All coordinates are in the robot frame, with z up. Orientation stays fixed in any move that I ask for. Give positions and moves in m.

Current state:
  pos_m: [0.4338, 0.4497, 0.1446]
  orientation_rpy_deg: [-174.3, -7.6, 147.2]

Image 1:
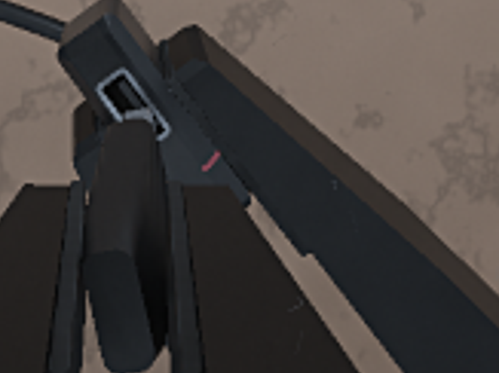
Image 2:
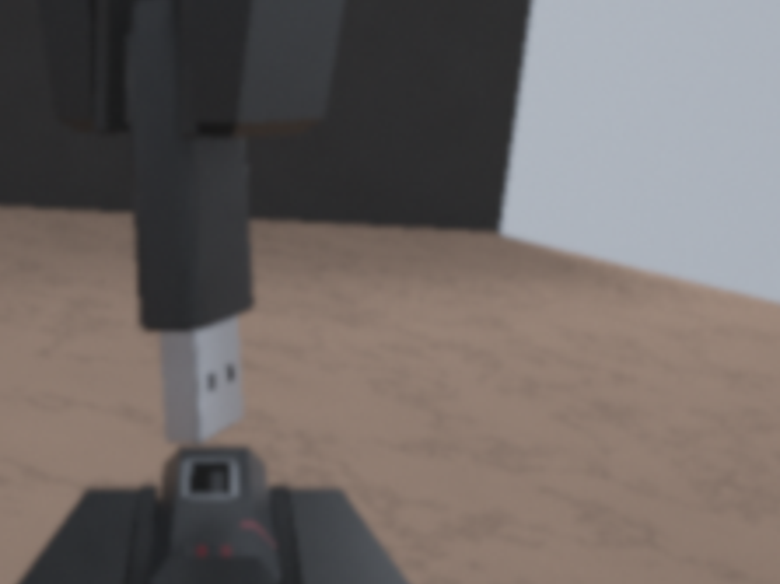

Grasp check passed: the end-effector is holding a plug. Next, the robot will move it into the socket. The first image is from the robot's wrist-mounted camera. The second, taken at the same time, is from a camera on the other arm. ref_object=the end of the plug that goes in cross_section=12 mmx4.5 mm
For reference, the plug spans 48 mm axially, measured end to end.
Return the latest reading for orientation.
[-174.3, -7.6, 147.2]
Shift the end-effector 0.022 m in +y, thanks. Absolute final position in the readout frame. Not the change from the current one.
[0.4338, 0.4717, 0.1446]
